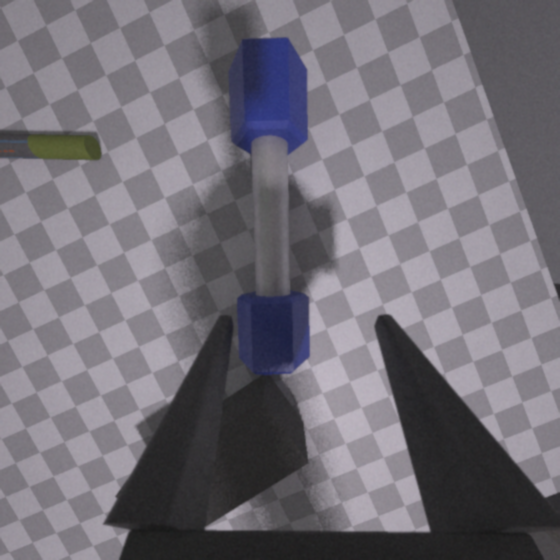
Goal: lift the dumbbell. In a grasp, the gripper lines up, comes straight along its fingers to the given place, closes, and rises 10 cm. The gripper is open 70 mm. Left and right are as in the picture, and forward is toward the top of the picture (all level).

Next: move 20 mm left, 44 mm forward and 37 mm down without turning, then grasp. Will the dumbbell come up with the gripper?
No

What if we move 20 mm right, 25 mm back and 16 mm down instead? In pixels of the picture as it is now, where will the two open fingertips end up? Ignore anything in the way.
(274, 357) and (397, 357)

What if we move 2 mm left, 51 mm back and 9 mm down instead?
(235, 407) and (362, 407)
